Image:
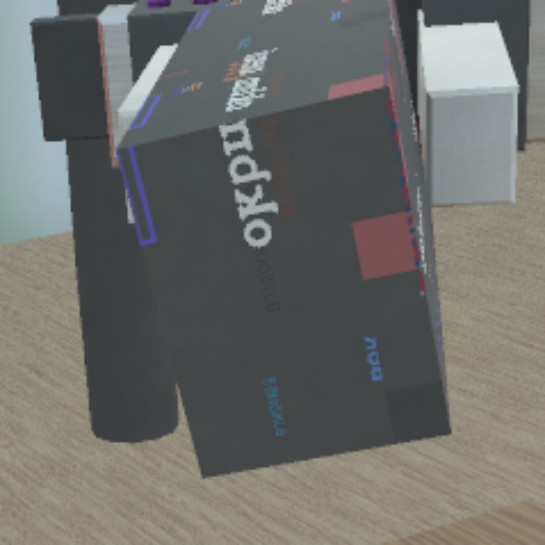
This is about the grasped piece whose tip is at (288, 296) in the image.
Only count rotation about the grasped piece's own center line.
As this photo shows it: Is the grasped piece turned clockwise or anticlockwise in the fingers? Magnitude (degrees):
9 degrees anticlockwise
